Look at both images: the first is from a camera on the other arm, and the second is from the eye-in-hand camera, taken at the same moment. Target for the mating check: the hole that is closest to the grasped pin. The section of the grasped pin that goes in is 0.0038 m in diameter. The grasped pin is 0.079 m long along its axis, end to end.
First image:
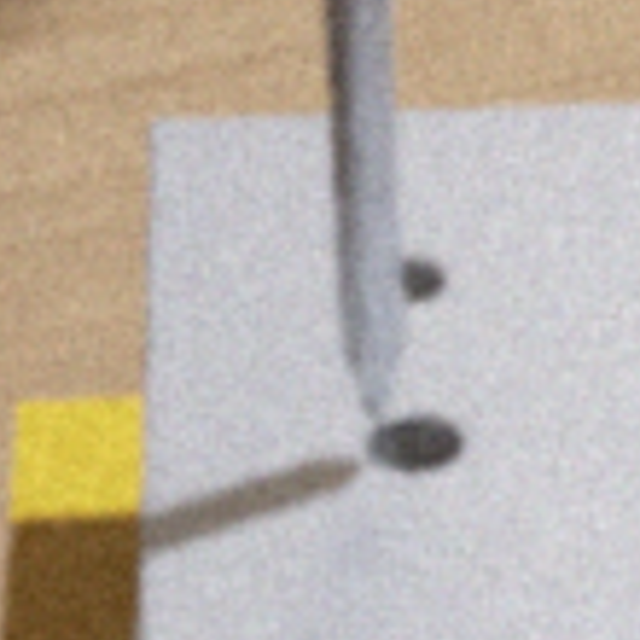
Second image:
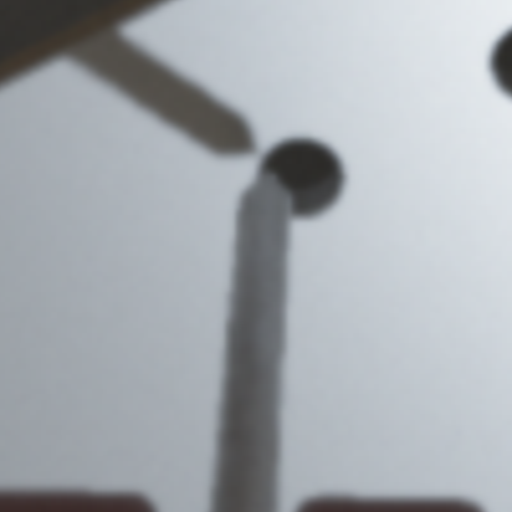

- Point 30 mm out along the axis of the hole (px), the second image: (308, 368)
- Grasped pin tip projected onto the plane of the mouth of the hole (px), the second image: (267, 160)
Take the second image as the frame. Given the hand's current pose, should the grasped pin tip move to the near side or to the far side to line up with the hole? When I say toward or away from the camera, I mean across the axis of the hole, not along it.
Far side
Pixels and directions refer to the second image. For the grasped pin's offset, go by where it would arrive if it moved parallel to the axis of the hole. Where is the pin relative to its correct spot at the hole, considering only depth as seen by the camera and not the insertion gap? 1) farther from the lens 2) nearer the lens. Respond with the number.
2
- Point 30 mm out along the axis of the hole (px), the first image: (406, 12)
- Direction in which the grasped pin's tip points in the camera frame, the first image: [-0.04, 0.83, 0.55]
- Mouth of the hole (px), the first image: (414, 441)
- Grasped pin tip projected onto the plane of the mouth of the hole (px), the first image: (376, 457)
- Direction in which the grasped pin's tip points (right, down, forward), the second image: [0.04, -0.33, 0.94]
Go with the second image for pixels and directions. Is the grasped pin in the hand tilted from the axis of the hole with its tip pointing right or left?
Right
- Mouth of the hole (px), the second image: (300, 178)
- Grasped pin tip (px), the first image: (376, 424)
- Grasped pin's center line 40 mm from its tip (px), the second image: (248, 444)
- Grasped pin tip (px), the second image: (267, 174)
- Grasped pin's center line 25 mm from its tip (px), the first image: (360, 71)
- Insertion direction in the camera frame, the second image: [0.01, -0.33, 0.94]
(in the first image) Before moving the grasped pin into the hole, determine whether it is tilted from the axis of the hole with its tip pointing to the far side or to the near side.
Far side
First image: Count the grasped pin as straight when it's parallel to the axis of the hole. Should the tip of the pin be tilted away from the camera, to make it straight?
No
